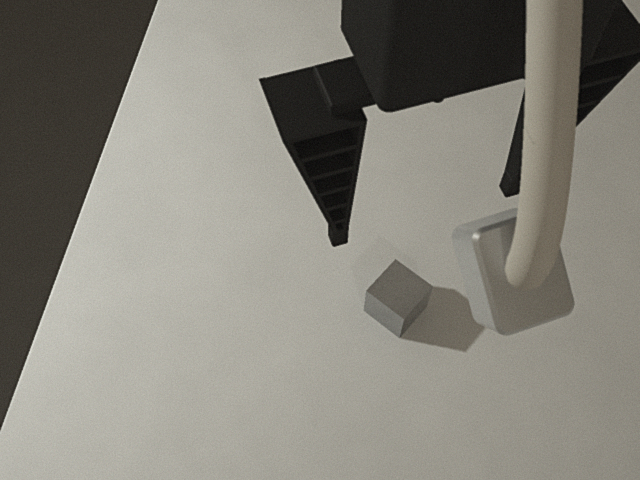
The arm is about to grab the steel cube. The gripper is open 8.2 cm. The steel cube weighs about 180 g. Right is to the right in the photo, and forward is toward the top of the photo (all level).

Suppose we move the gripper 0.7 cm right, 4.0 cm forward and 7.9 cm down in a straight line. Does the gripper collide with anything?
No.
